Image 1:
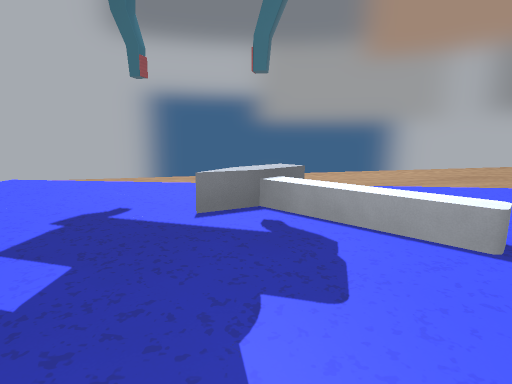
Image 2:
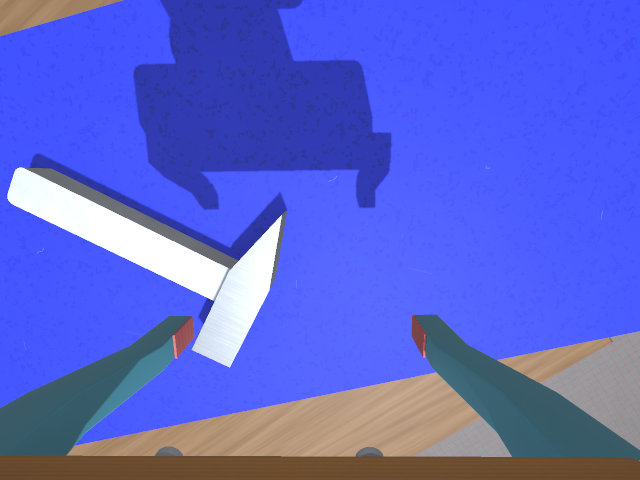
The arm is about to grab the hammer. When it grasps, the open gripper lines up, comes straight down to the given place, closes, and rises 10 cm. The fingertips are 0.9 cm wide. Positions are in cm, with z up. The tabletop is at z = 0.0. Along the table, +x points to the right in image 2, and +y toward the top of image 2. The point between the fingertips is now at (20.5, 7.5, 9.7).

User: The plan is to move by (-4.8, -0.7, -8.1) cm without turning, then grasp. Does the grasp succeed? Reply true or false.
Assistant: false

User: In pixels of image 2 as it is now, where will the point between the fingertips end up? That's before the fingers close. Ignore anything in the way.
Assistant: (238, 278)

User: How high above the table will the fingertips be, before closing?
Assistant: 1.6 cm

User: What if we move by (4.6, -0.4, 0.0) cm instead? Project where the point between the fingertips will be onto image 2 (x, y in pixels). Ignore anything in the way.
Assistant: (415, 335)

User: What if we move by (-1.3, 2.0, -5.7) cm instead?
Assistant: (286, 247)

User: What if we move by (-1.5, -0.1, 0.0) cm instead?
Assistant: (264, 328)

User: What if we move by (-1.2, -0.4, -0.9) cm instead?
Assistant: (276, 325)

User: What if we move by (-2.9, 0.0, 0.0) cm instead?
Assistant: (231, 325)

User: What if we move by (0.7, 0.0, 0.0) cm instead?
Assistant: (318, 326)

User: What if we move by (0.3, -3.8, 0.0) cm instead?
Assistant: (310, 408)

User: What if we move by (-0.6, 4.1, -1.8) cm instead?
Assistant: (290, 220)
